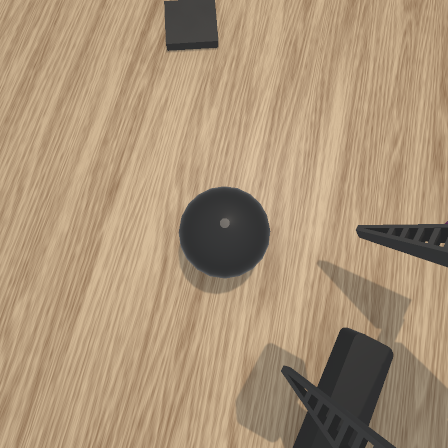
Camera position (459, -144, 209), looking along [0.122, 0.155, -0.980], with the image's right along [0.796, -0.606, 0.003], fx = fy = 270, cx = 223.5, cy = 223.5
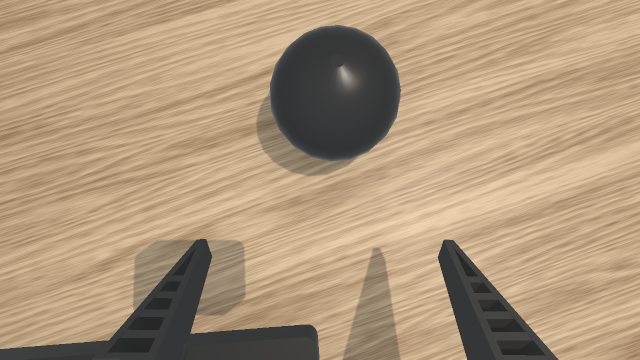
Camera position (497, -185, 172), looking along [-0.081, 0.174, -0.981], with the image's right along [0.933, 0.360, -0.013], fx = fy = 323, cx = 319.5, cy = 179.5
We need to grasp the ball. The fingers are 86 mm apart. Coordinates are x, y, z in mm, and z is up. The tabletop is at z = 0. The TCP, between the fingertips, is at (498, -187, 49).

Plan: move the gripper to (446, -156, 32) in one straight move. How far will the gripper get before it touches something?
About 52 mm
